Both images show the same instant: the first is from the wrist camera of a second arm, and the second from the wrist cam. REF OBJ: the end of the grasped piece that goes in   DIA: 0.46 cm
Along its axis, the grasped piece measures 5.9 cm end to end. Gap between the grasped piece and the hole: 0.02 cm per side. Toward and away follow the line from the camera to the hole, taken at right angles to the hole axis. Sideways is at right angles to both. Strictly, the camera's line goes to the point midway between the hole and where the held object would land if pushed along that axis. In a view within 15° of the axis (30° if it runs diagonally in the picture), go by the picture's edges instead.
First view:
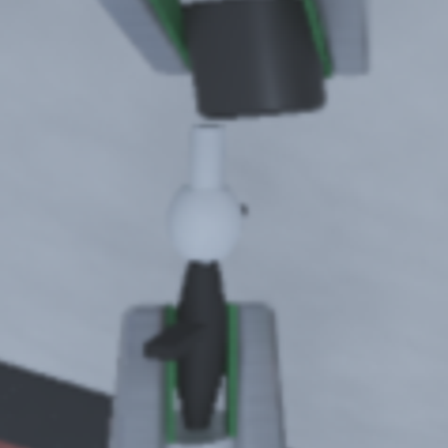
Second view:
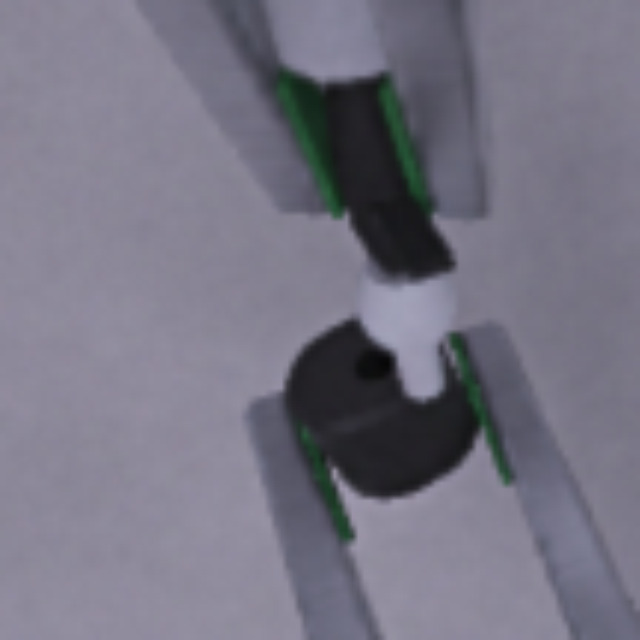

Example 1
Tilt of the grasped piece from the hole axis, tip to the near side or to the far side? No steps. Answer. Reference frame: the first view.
Near side
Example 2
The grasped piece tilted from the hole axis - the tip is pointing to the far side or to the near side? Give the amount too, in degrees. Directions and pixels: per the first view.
5° to the near side
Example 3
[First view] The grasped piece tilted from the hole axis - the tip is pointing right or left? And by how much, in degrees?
10° right
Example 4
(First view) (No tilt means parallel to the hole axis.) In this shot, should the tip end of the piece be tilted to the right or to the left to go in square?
It should be tilted to the left.
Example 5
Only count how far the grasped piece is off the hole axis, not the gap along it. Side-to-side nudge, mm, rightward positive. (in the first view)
5.8 mm
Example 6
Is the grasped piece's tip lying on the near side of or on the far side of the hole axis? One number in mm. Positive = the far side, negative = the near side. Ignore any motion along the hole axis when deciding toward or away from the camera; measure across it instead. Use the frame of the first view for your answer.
-4.8
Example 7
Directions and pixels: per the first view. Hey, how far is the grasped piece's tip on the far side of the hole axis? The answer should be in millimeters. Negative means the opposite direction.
-4.8
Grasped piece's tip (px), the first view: (208, 126)
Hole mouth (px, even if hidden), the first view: (250, 116)
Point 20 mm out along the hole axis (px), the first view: (269, 251)
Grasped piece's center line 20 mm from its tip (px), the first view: (203, 266)
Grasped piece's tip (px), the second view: (424, 384)
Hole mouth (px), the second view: (375, 361)
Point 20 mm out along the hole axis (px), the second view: (304, 245)
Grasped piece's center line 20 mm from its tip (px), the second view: (395, 251)
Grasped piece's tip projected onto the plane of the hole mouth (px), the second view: (426, 386)
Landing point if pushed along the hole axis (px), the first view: (208, 121)
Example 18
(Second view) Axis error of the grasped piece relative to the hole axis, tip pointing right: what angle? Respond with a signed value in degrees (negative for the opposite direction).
-11
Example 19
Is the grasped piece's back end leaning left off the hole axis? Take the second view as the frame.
No
